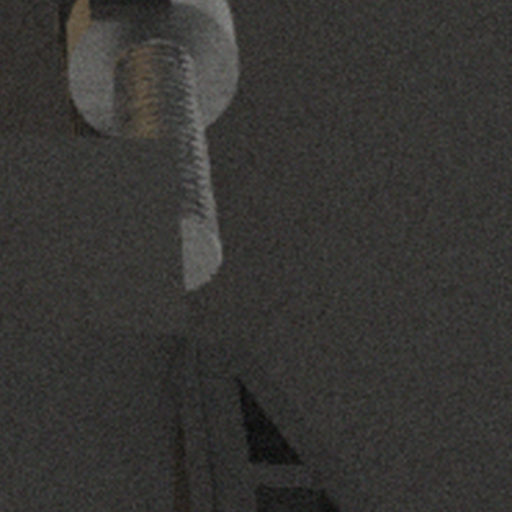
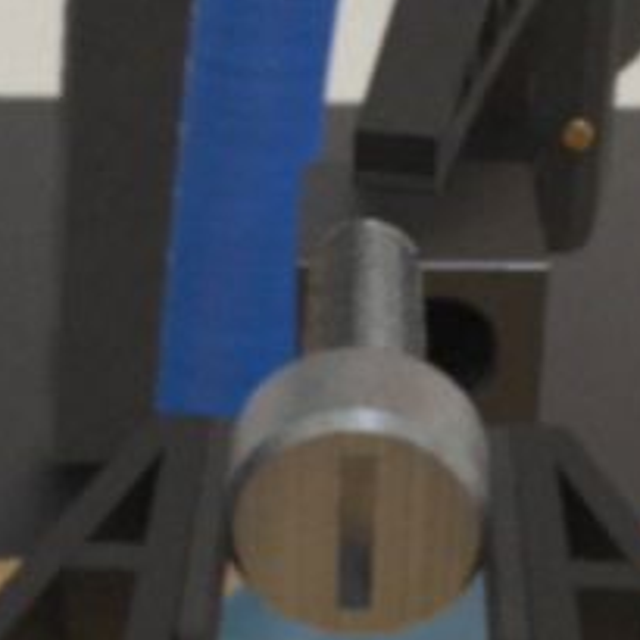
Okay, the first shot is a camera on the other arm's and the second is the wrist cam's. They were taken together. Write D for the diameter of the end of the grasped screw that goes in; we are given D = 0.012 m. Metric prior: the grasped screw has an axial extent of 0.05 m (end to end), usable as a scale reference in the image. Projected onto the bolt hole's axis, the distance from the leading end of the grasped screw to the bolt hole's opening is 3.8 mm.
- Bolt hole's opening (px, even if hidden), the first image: [70, 221]
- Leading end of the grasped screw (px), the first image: [171, 258]
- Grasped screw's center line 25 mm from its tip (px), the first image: [159, 134]
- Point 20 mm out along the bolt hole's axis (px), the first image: [71, 116]
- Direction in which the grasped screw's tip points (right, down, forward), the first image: [0.00, 0.68, -0.73]
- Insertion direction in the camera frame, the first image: [-0.03, 0.70, -0.72]
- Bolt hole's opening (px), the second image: [436, 353]
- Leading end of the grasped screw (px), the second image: [365, 267]
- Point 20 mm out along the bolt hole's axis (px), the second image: [443, 442]
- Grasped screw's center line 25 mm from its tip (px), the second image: [361, 383]
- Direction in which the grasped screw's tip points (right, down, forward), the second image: [0.05, -0.51, 0.86]
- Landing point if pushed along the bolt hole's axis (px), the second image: [365, 253]
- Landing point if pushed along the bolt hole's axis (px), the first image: [172, 280]

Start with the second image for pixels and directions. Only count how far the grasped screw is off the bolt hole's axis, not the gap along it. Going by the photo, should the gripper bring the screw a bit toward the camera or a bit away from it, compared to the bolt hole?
A bit away from the camera, 12.6 mm.

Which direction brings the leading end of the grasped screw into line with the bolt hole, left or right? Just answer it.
Right

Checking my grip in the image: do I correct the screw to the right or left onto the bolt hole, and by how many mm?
Right, 7.3 mm

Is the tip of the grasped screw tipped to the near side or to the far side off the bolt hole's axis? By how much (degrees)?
1° to the near side

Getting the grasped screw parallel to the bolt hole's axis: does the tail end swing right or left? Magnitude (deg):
1° right
